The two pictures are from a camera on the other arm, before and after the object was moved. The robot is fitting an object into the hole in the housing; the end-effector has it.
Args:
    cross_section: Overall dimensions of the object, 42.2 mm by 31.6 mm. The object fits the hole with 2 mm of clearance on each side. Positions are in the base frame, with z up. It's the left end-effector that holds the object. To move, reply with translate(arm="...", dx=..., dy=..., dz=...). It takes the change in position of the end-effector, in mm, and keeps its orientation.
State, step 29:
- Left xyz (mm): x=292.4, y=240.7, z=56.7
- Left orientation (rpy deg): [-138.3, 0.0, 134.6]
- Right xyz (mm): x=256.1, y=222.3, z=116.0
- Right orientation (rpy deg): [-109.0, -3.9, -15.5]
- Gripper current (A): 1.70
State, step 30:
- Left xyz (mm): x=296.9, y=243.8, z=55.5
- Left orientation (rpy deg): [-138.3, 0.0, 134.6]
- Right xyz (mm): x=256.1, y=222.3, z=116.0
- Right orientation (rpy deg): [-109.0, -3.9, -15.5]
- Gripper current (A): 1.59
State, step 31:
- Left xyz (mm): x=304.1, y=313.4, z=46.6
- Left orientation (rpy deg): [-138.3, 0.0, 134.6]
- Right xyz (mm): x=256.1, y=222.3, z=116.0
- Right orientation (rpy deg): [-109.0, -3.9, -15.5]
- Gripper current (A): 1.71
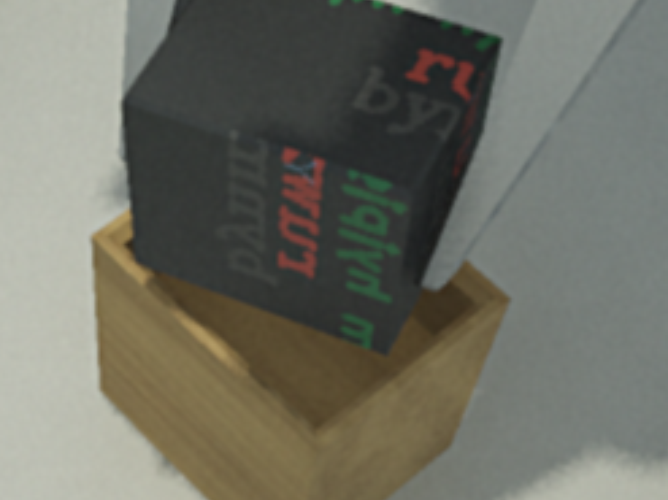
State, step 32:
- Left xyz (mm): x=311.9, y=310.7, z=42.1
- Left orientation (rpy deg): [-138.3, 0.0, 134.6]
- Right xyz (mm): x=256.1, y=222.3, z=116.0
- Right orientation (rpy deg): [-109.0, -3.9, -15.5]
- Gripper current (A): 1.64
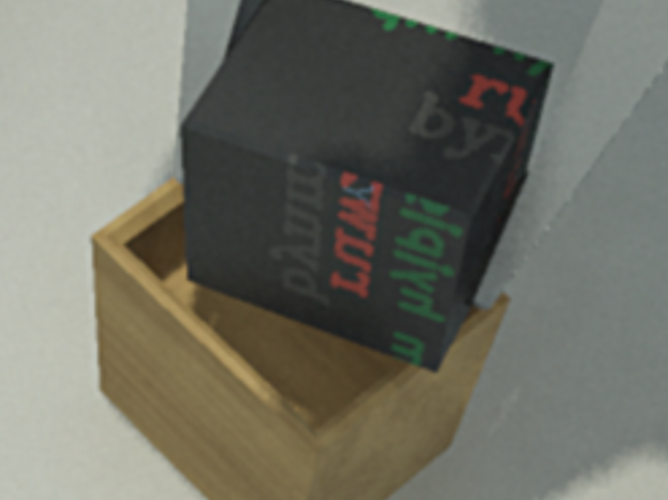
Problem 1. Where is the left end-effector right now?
x=311.9, y=310.7, z=42.1
